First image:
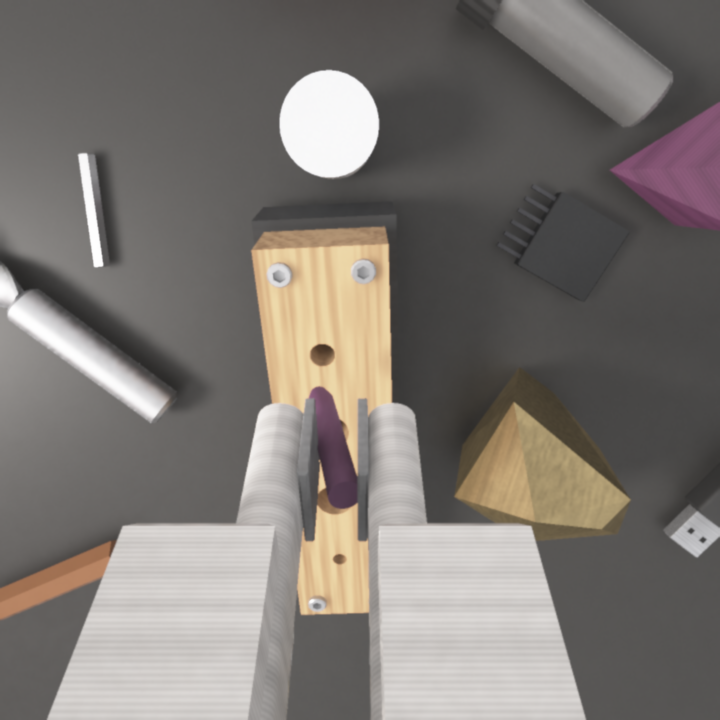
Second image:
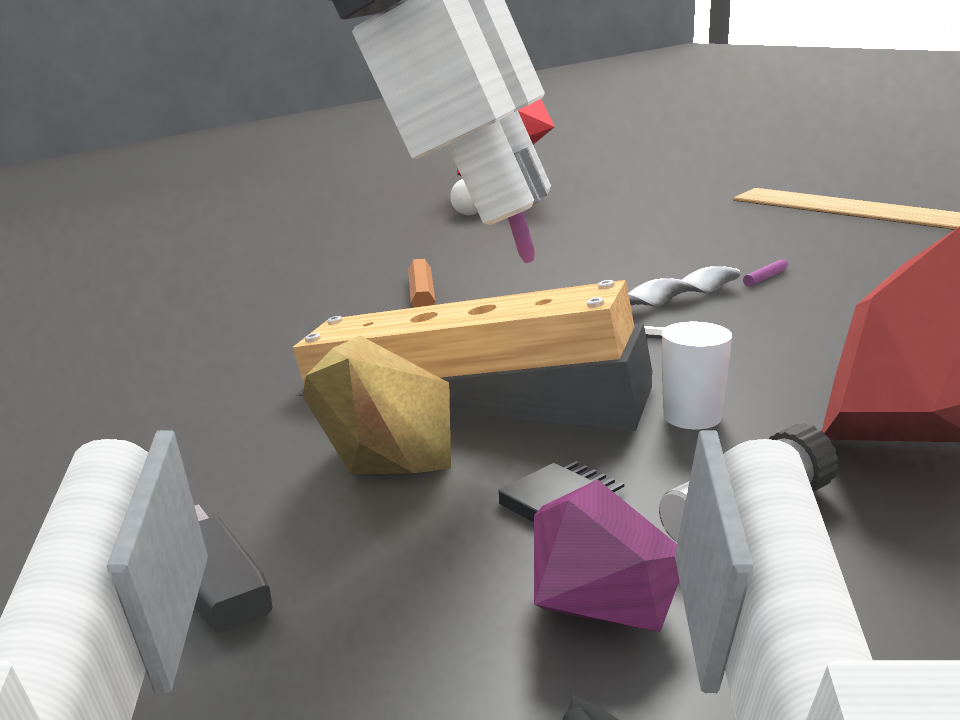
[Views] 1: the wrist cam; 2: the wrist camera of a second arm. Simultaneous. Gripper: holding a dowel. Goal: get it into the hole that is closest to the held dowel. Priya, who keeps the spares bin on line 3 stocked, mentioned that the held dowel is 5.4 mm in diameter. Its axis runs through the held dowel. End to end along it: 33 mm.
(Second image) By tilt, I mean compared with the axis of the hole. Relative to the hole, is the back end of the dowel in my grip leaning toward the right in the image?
No
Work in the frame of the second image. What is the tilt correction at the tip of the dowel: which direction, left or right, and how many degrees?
Left, 4°
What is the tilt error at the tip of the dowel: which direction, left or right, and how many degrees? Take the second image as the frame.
Right, 4°
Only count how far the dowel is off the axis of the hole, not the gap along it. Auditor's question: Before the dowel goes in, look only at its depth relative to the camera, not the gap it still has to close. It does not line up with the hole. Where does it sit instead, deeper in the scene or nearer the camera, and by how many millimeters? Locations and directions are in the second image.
Deeper in the scene, 1 mm
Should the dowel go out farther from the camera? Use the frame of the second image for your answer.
No
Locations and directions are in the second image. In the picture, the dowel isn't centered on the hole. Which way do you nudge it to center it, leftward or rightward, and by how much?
Rightward, 2 mm
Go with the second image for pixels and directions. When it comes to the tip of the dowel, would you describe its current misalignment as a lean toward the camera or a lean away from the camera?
Away
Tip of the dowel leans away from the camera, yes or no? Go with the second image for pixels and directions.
Yes
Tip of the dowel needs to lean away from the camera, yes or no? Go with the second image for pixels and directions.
No
